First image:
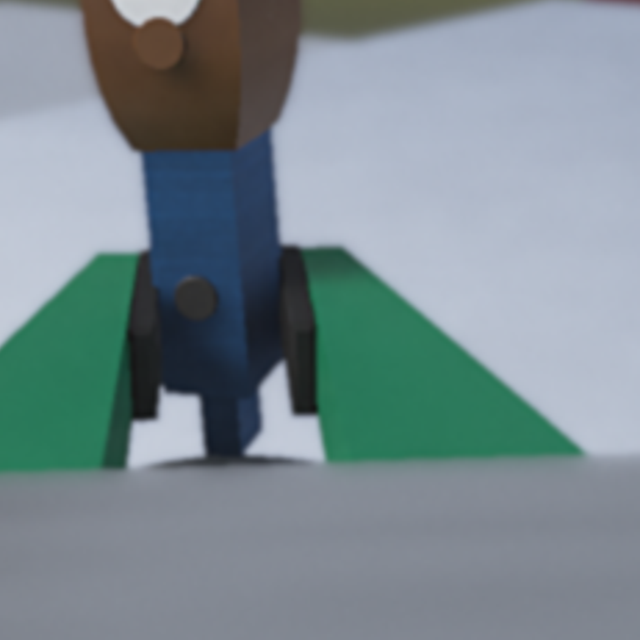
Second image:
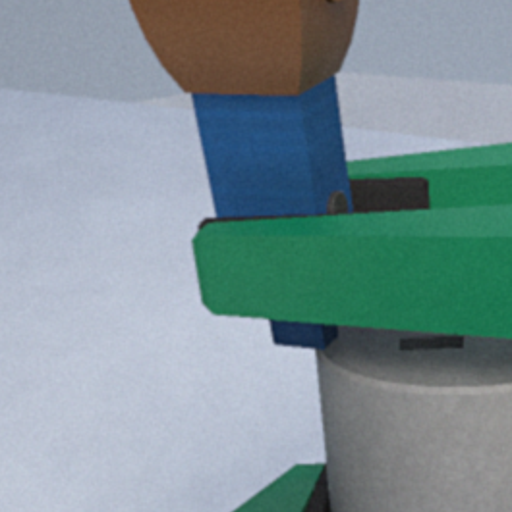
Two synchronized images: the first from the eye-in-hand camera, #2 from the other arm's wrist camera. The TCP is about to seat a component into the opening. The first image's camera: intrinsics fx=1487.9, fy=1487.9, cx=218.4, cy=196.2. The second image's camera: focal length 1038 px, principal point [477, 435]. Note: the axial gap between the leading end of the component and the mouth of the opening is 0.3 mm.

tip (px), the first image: [234, 443]
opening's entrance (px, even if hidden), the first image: [227, 518]
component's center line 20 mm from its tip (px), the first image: [213, 198]
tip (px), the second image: [306, 340]
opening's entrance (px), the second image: [431, 342]
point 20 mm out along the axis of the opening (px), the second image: [420, 131]
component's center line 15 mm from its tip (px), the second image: [282, 192]
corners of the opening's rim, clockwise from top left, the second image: [400, 336], [463, 334], [463, 347], [398, 349]
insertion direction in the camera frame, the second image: [0.03, 0.91, 0.41]
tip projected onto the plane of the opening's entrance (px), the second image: [306, 344]
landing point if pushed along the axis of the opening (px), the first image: [234, 447]
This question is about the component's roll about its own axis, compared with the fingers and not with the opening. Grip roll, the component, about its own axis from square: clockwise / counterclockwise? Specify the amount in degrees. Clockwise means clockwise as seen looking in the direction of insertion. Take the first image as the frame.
20° clockwise
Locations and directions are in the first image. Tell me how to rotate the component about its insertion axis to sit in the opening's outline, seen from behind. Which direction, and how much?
Counterclockwise, 20 degrees
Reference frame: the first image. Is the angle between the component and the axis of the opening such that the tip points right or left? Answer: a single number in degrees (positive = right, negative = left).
8
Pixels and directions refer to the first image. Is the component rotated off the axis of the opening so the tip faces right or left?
right
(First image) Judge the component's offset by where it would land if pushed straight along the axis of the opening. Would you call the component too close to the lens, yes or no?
No
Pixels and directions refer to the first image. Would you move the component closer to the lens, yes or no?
Yes
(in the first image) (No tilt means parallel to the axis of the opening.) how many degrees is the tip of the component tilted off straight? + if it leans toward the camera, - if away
+2°
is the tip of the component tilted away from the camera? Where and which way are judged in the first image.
no
